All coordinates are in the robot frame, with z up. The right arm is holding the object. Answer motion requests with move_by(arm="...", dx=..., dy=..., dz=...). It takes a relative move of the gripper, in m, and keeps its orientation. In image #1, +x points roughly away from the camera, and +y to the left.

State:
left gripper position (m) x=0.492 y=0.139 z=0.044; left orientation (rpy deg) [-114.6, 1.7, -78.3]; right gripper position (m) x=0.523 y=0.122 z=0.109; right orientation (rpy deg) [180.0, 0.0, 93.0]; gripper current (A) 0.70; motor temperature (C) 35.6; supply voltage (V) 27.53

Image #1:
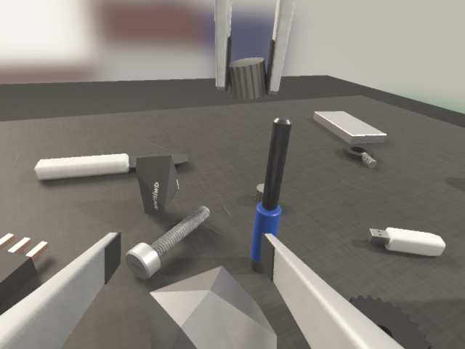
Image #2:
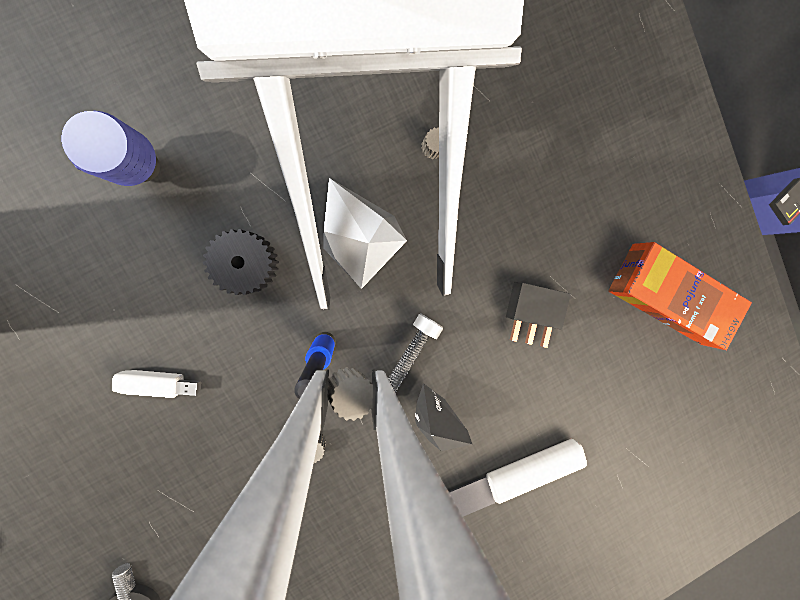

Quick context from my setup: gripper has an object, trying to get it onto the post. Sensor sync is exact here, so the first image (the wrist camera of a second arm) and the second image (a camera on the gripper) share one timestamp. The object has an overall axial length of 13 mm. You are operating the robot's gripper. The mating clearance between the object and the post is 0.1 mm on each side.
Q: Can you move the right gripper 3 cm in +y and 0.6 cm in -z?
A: move_by(arm="right", dx=0.000, dy=0.030, dz=-0.006)
